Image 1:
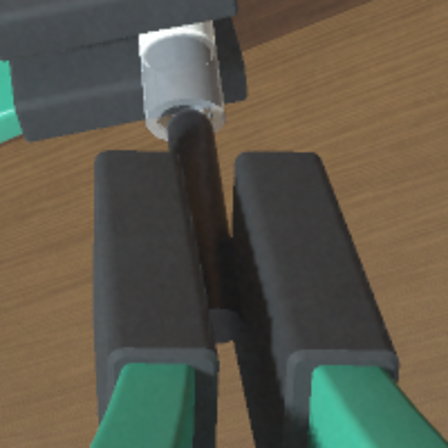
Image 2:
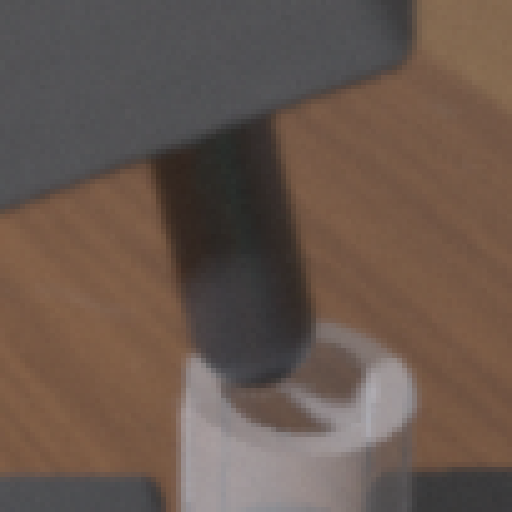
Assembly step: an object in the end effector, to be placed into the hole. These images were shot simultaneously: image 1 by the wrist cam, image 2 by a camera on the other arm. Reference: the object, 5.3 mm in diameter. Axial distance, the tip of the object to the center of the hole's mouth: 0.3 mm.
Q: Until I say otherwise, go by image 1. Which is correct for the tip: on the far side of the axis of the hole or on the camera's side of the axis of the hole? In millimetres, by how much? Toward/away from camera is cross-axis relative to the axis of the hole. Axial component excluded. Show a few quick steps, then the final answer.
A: Image 1: tip at (188,115), hole at (185,120)
Image 2: tip at (262,373), hole at (298,384)
Let g be the gap along the axis, d the offset away from image 1's camera, and s the offset to the right in image 1
s ≈ 0.4 mm
In image 1 it looks -0.5 mm out along the axis: 0.85 g + 0.53 d = -0.5
In image 2 it looks -1.5 mm across the axis (right is positive): 0.99 d - 0.13 s = -1.5
Solving: g = 0.3 mm, d = -1.5 mm
Answer: 1.5 mm to the camera's side
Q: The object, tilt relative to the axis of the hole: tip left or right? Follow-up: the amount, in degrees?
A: 1° left
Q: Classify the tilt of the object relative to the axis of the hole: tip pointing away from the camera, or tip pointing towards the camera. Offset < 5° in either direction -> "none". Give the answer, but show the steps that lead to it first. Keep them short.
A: Tip at (188,115)
20 mm back along its center line: (207,262)
If it were straight, that would be at (207,286)
The difference has a component of 19.5 px towards the camera
At about 4.68 px/mm, that's 19.5 / 4.68 = 4.2 mm
Its tail end leans asin(4.2 / 20) = 12° that way, so its tip points away from the camera
Answer: Away
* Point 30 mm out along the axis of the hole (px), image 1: (215,390)
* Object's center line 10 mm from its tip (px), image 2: (216,163)
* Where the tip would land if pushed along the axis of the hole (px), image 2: (262,379)
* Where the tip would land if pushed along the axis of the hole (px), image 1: (187,113)
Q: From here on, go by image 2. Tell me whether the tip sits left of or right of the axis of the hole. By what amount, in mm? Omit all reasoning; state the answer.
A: 1.5 mm left
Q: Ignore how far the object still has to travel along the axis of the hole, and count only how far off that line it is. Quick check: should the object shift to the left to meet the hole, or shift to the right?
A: It should shift to the right.
